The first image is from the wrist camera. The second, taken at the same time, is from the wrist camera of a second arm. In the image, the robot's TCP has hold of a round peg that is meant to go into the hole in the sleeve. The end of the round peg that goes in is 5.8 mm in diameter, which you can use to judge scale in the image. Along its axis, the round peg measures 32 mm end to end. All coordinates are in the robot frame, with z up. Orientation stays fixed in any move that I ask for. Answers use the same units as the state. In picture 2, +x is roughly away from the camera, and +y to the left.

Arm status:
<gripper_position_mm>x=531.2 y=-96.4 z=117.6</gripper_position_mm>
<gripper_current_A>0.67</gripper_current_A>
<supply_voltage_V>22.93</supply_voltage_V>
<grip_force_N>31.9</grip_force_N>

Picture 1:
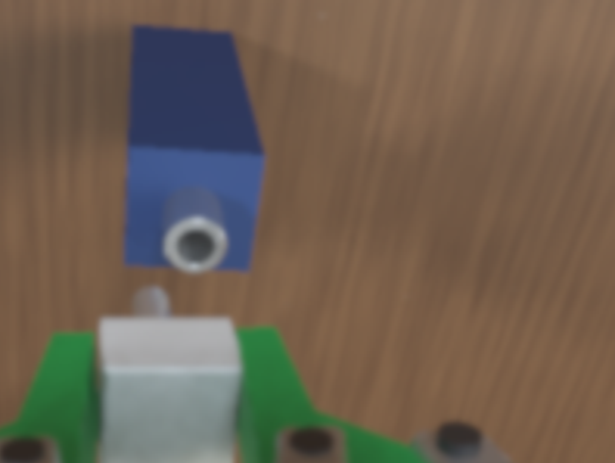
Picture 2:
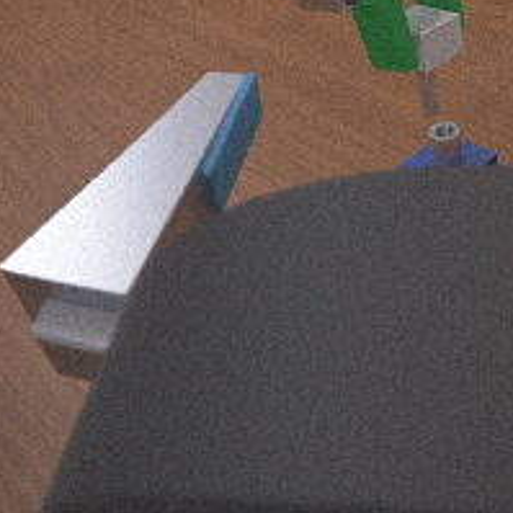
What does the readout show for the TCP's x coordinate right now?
531.2 mm
